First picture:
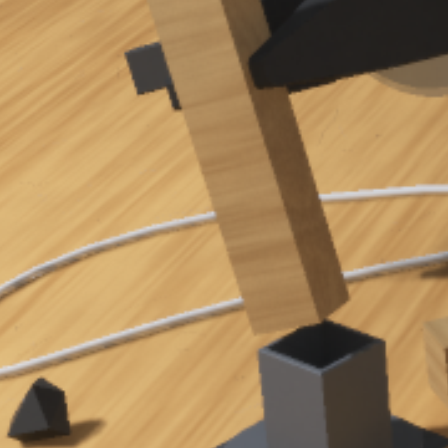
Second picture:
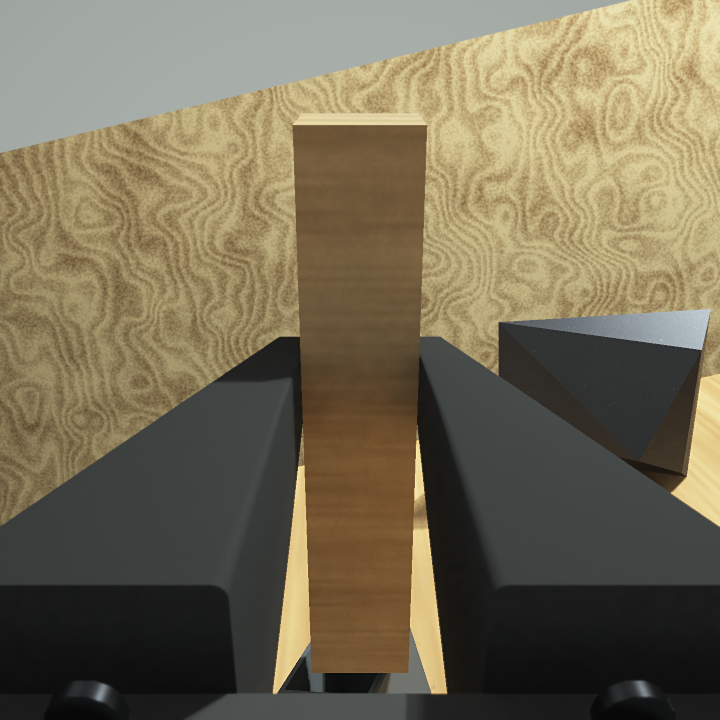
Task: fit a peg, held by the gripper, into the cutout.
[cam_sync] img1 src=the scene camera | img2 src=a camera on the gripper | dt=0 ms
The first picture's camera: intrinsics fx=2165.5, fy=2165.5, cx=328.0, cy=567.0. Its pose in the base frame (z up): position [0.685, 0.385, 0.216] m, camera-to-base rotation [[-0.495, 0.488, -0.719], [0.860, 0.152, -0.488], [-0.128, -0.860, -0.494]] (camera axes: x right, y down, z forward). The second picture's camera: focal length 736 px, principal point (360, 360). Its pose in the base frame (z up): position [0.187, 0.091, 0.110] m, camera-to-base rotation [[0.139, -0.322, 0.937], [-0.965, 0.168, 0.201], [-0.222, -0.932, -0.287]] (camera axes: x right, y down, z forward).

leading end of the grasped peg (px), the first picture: (302, 317)
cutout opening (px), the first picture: (320, 344)
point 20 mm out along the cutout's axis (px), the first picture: (313, 264)
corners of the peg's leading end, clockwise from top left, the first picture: (253, 335), (285, 312), (350, 299), (320, 323)
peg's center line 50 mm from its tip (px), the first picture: (236, 106)
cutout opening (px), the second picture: (343, 658)
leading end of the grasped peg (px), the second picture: (359, 636)
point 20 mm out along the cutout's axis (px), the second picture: (312, 572)
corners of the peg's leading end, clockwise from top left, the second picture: (316, 604), (403, 604), (408, 672), (311, 672)
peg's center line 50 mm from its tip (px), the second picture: (359, 402)
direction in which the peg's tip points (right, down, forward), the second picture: [0.00, 0.92, 0.40]
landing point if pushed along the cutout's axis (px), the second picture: (367, 659)
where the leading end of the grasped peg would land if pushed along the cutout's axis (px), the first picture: (304, 338)
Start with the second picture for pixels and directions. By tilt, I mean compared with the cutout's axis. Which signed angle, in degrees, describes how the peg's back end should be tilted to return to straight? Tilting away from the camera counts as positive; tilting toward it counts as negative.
+12°
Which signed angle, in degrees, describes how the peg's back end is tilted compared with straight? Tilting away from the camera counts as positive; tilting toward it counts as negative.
-12°
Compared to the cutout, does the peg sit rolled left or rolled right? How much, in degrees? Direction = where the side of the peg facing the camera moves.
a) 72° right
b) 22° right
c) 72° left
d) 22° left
b
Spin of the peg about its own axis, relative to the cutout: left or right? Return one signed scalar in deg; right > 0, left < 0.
22
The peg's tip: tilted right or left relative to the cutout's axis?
left
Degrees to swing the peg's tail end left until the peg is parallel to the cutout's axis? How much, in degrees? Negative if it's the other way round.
14
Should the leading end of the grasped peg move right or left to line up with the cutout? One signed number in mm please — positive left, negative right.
4.3
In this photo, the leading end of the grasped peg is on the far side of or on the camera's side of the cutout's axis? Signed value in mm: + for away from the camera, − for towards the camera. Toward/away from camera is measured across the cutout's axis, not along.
-3.1
